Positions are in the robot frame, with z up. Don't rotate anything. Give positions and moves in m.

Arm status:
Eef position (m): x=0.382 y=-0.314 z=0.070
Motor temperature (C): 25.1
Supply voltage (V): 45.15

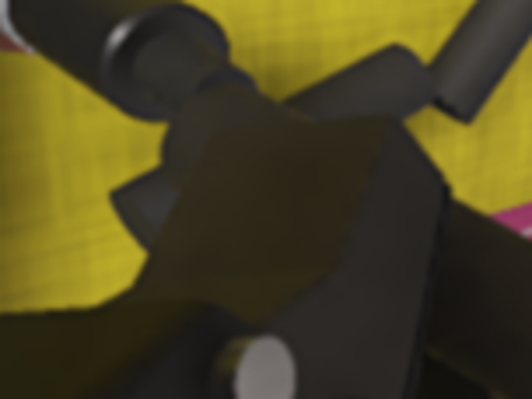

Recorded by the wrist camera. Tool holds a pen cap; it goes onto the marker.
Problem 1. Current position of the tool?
x=0.382 y=-0.314 z=0.070
